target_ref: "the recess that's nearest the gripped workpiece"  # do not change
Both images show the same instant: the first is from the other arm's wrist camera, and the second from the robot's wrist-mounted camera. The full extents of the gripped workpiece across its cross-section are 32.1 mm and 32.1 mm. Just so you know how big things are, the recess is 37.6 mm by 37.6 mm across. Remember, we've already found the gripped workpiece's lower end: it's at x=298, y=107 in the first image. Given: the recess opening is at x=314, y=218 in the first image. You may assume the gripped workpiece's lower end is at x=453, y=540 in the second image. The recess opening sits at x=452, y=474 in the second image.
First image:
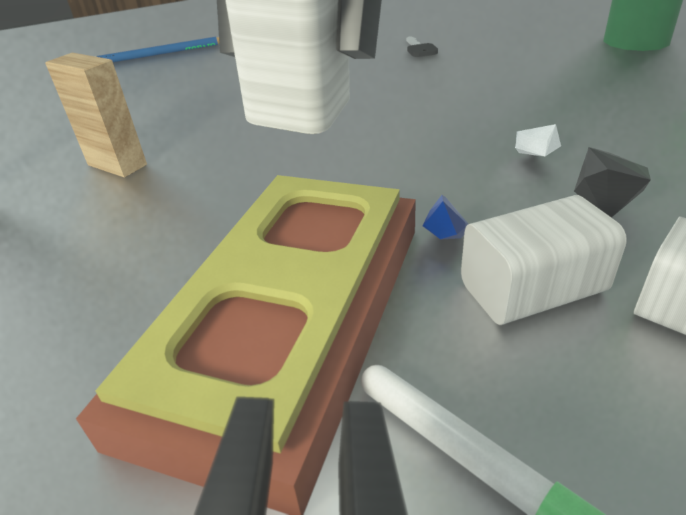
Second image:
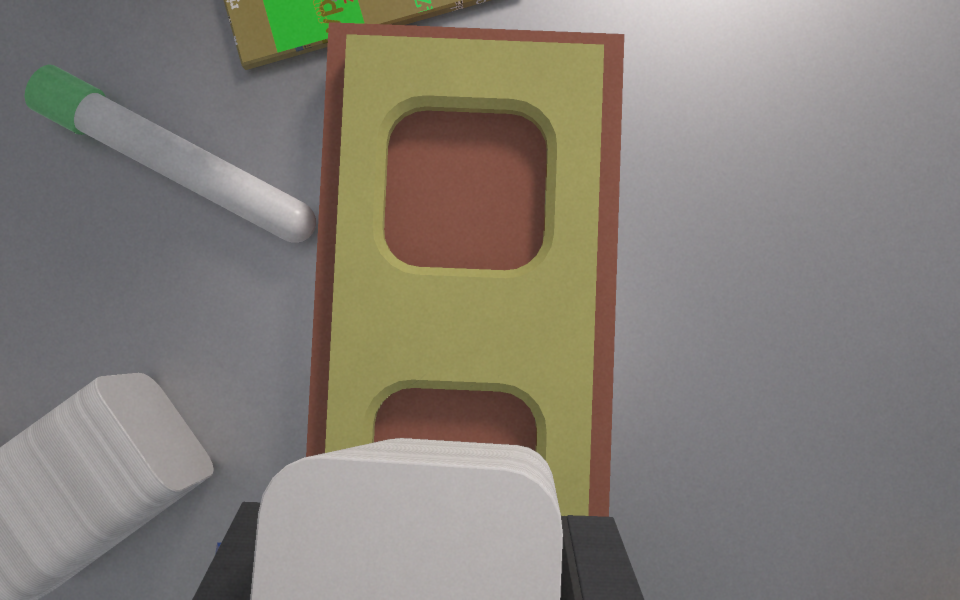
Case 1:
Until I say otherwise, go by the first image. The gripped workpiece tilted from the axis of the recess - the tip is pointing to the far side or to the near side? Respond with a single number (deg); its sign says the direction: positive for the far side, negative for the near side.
6
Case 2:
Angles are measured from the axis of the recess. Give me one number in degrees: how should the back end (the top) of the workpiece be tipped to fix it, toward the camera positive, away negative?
-6°
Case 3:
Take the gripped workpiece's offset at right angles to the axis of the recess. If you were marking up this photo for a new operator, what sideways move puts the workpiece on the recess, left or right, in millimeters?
Right, 0.6 mm
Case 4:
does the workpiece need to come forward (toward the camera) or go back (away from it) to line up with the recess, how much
forward, 3.2 mm
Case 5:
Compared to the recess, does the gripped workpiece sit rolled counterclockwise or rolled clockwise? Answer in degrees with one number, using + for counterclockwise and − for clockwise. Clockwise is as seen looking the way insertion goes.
-1
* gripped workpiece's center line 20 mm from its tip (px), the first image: x=293, y=53
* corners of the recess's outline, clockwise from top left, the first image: x=291, y=190, x=370, y=200, x=341, y=252, x=253, y=238
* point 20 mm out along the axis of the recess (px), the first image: x=309, y=176
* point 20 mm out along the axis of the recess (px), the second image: x=449, y=491
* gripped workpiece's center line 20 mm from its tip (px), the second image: x=437, y=565
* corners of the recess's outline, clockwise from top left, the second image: x=373, y=386, x=539, y=393, x=533, y=562, x=365, y=555
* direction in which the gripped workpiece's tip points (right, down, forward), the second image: [0.08, 0.14, 0.99]
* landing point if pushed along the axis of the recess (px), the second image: x=460, y=486
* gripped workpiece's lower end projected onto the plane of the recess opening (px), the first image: x=312, y=214
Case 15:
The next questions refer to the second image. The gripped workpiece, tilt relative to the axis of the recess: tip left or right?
right
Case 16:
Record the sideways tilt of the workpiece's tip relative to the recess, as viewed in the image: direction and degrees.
Right, 4°
